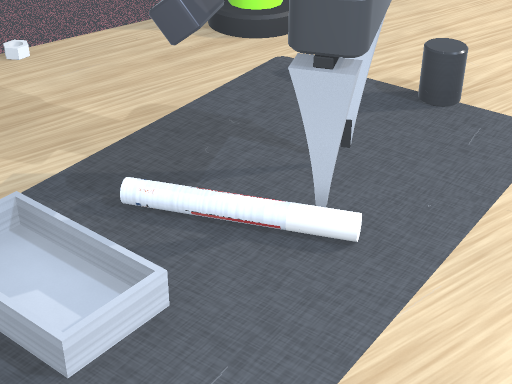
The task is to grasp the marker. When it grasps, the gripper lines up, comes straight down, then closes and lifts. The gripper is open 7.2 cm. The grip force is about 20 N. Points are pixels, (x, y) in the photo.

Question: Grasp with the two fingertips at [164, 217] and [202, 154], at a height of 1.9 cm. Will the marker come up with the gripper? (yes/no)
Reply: no
